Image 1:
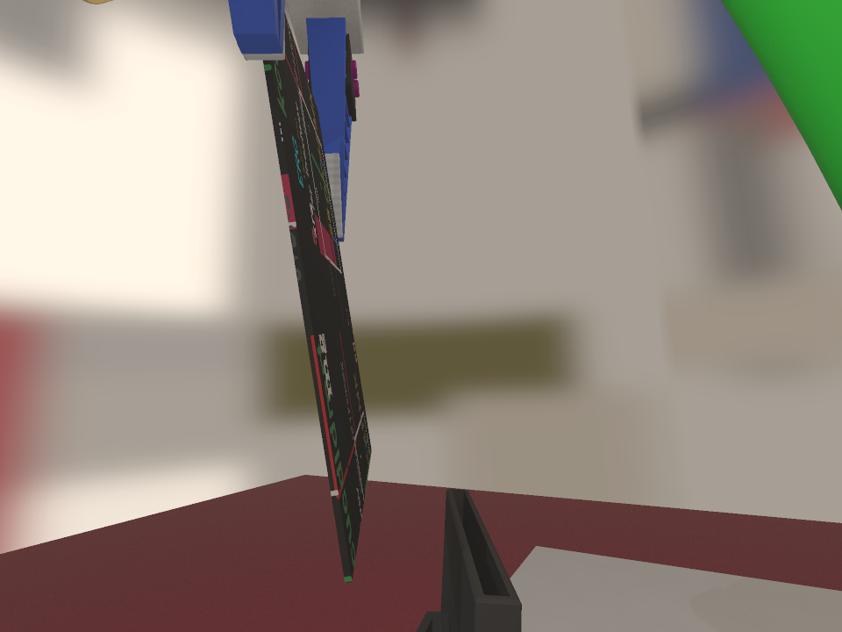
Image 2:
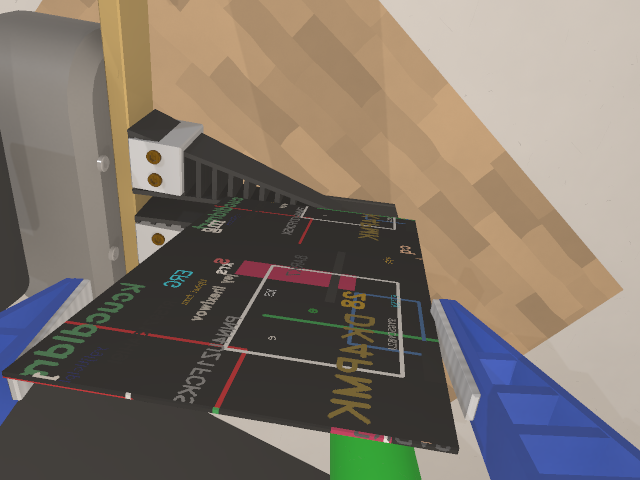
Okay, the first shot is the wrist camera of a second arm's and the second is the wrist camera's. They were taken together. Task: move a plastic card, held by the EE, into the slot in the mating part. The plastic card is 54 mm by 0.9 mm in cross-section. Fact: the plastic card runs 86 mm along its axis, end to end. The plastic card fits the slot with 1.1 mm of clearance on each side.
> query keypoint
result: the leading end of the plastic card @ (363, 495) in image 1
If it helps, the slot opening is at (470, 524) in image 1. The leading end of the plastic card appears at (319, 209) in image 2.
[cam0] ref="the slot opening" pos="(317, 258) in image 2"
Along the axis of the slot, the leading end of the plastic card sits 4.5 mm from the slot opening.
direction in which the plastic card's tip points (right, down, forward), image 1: [0.16, 0.99, -0.01]
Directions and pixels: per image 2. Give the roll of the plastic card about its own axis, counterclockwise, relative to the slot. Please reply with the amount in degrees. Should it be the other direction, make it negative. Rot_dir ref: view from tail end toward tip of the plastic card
4
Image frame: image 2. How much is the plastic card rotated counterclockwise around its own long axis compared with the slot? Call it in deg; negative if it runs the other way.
4
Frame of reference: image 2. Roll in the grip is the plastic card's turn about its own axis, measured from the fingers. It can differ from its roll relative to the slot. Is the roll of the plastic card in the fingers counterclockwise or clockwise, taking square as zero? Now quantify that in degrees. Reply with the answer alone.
clockwise, 1°
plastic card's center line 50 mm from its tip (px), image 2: (283, 282)
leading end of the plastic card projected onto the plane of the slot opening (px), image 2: (319, 201)
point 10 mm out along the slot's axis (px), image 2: (316, 278)
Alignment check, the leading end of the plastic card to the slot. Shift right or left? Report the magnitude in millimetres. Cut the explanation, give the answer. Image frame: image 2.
0 mm
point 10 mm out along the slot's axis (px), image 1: (472, 468)
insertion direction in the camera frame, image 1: [-0.06, 0.98, -0.17]
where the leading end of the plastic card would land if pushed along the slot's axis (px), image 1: (361, 521)
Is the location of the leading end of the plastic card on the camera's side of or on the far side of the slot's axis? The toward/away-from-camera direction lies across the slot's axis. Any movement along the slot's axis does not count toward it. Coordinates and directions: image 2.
camera's side
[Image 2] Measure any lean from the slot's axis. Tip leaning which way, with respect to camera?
Away from the camera.
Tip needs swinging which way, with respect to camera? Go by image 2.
Toward the camera.
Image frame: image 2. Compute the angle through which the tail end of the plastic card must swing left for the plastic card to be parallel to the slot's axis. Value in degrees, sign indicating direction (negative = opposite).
-7
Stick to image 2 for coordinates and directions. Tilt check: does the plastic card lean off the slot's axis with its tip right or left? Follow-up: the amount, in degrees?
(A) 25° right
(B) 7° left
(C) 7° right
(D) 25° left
C
